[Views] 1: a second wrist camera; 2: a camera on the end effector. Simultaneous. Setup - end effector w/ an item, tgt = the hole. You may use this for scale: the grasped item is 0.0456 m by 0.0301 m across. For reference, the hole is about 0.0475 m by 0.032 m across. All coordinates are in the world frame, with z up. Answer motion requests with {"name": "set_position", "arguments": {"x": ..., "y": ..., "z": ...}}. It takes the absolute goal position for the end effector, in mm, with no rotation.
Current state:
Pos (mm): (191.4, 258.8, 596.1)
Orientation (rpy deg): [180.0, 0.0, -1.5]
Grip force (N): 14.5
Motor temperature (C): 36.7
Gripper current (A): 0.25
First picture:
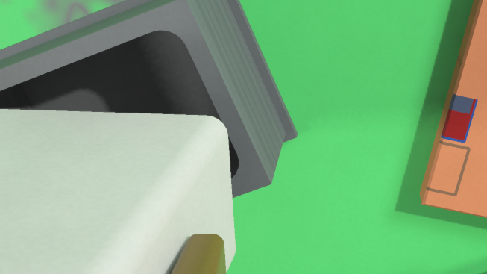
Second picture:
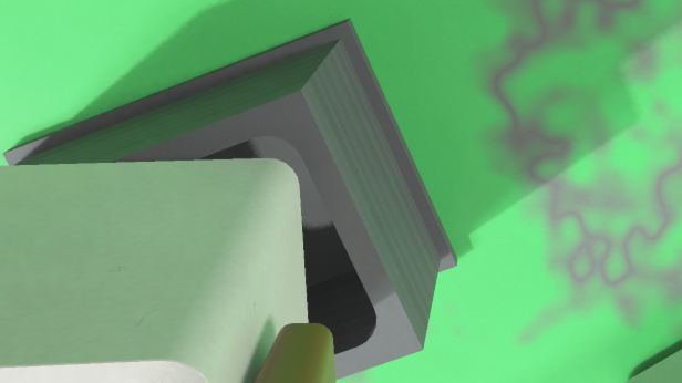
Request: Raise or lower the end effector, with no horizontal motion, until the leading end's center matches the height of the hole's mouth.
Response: {"name": "set_position", "arguments": {"x": 191.4, "y": 258.8, "z": 589.2}}

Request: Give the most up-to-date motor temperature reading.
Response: 36.7 C
